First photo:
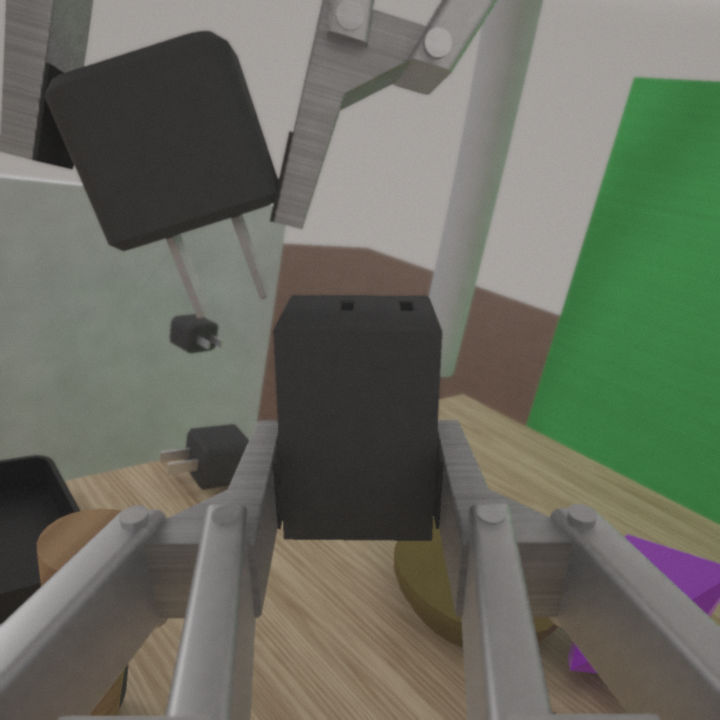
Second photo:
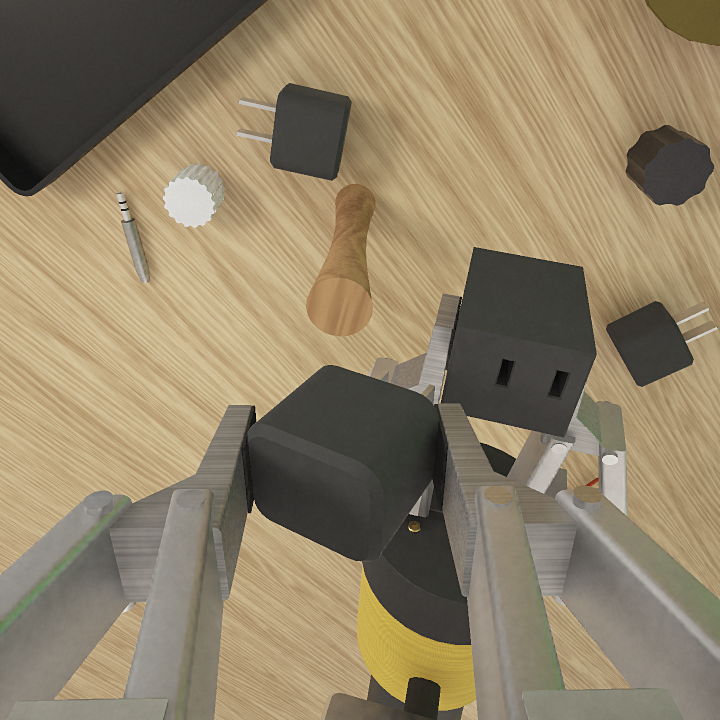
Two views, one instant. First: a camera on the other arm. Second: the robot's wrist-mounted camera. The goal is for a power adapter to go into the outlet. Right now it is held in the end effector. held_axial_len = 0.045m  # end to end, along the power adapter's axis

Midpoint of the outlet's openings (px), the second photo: (531, 379)
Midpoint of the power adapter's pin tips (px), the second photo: (408, 387)
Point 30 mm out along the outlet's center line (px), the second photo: (531, 466)
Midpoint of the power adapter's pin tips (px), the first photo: (234, 305)
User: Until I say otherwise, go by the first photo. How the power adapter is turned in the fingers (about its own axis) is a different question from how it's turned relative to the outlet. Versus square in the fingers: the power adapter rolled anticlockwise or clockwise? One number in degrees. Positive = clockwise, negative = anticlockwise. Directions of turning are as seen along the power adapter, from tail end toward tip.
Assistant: 0
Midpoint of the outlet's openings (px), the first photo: (376, 305)
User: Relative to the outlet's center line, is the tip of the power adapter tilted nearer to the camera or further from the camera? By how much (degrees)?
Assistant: 3° nearer
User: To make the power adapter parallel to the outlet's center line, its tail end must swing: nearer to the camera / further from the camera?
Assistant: Nearer
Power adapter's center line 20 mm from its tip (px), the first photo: (197, 205)
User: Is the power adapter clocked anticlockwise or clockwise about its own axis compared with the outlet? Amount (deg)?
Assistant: 6° anticlockwise
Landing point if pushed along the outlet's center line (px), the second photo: (410, 382)
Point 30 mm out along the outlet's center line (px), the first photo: (378, 156)
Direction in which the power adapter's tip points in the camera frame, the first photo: [0.29, 0.91, 0.31]
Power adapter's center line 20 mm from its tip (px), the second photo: (369, 430)
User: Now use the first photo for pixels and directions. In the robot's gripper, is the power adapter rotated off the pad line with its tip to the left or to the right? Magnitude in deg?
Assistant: 31° right
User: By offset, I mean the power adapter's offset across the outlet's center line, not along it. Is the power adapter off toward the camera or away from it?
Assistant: toward
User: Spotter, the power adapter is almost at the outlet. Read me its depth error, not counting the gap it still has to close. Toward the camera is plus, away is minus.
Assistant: +5.6 mm
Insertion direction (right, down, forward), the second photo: [0.23, -0.55, 0.80]
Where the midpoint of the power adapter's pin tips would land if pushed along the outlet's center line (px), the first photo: (235, 316)
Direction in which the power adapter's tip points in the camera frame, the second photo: [0.50, -0.45, 0.74]
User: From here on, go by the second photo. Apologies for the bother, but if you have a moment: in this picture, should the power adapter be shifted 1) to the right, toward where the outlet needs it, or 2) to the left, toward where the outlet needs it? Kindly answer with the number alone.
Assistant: 1
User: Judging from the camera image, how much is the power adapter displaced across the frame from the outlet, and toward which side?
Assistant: 28.9 mm toward the left
